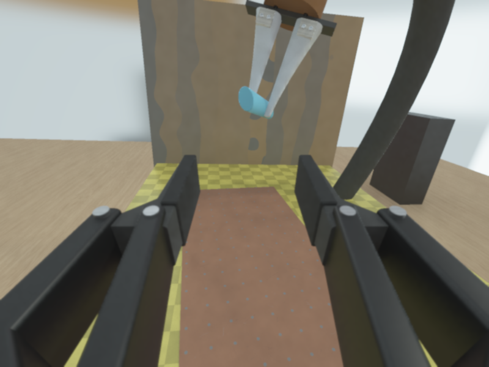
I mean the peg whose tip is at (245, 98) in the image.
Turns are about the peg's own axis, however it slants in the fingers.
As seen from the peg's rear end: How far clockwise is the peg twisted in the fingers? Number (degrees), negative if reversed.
31.3
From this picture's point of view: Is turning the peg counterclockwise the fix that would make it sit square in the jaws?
No
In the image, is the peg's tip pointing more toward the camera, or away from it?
Toward
